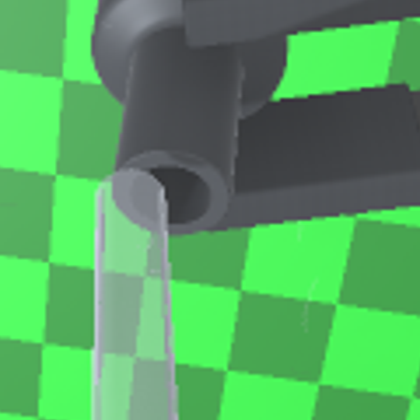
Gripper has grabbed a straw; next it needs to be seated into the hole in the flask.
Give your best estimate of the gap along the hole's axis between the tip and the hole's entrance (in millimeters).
12.1 mm
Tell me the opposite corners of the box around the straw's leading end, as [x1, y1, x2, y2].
[96, 169, 164, 228]
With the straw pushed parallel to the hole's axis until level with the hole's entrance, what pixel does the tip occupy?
[138, 144]
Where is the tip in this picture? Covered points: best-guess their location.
[130, 199]
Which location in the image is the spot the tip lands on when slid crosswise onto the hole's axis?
[164, 249]
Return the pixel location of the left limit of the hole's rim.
[129, 190]
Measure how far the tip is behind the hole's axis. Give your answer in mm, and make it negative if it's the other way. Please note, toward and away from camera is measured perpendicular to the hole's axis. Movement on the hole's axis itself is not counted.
-10.6
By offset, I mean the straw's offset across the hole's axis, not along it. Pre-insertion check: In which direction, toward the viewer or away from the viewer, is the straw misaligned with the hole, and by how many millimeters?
Toward the viewer, 10.6 mm
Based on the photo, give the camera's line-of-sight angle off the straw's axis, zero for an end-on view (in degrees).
32°
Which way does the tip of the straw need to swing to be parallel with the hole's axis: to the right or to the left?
right
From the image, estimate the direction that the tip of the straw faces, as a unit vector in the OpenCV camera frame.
[-0.01, -0.66, 0.75]
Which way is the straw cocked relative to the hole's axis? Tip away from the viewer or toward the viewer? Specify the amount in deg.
away, 15°
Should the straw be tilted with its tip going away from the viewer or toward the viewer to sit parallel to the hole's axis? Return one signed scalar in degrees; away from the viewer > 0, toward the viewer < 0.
-15
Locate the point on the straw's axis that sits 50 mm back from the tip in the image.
[134, 406]
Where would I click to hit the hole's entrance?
[170, 196]
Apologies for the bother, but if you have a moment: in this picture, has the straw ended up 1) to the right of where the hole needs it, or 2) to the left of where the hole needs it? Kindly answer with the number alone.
2
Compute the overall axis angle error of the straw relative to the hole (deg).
16°
